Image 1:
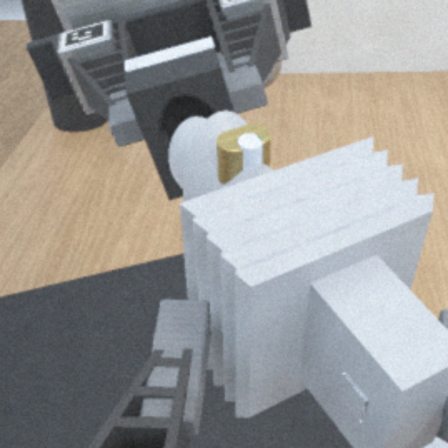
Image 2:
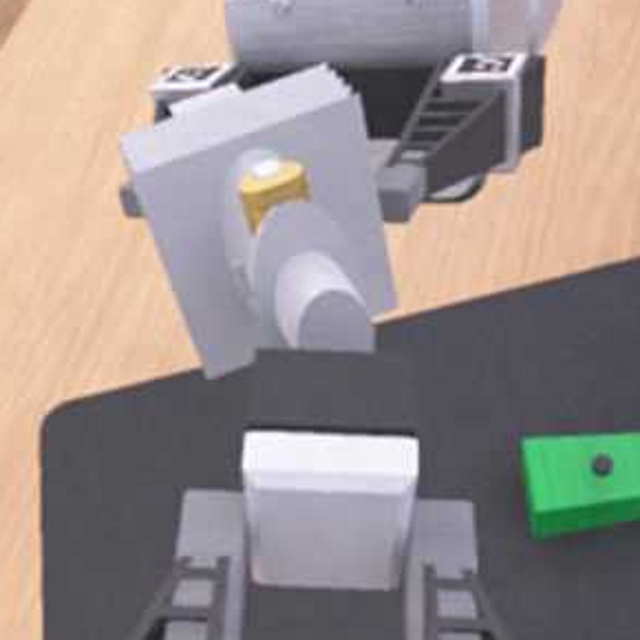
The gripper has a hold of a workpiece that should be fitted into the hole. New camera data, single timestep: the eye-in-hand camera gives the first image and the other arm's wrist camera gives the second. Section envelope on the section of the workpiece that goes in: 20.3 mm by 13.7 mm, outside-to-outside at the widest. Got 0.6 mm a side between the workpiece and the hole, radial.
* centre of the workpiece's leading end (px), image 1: (193, 152)
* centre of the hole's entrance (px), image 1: (193, 138)
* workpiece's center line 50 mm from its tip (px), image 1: (309, 288)
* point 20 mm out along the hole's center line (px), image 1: (200, 175)
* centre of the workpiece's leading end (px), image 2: (336, 341)
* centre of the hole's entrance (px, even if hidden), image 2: (332, 416)
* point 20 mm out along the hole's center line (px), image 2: (336, 326)
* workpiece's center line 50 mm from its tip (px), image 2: (261, 222)
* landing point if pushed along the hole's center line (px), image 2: (334, 404)
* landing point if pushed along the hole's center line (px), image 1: (189, 127)

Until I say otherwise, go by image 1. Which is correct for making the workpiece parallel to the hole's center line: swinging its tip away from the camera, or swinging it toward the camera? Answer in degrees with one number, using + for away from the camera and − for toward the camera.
14

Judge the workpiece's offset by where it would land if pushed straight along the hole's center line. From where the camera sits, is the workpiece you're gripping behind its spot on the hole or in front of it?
In front

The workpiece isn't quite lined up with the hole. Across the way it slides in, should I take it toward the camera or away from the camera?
away

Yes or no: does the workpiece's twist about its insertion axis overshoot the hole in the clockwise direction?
Yes

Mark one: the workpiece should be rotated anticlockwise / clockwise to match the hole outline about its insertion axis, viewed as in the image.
anticlockwise

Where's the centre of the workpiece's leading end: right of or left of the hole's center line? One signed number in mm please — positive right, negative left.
-1

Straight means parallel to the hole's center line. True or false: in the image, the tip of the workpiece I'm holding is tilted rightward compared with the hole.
False

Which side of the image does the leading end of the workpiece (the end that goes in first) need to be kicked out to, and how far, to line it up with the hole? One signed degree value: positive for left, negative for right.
-21°

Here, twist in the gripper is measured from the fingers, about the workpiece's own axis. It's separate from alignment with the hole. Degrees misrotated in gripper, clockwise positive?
+5°
